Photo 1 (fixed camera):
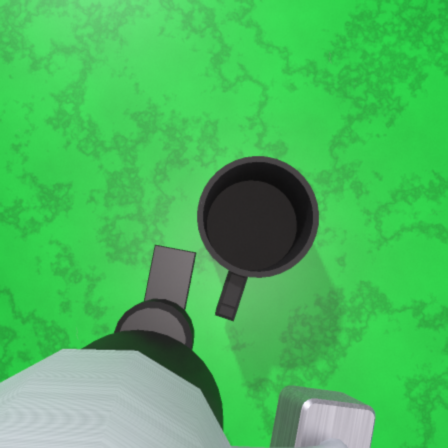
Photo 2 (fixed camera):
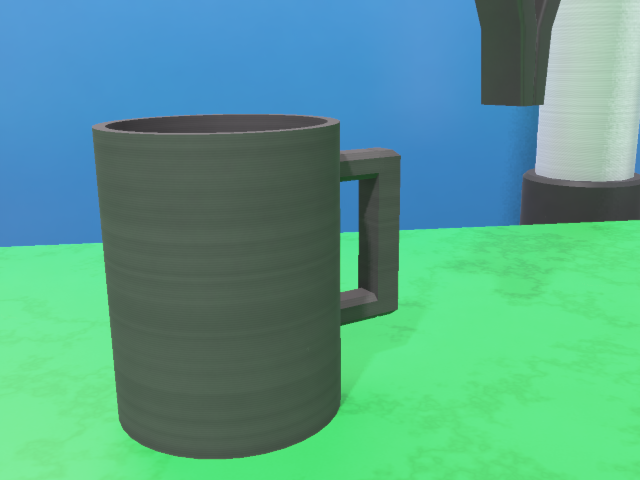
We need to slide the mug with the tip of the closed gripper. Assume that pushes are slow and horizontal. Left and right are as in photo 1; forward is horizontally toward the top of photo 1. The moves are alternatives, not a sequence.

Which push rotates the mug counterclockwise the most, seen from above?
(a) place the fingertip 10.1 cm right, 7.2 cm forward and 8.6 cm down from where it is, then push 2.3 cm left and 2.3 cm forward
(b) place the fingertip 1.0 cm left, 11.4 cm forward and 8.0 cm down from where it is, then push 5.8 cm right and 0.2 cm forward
(a)

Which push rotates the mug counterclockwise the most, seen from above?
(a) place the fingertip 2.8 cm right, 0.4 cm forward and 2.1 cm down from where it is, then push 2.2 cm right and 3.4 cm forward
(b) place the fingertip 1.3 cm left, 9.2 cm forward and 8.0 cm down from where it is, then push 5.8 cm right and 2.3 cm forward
(a)

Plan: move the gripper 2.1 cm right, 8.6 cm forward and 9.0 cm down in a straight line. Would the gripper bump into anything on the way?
Yes
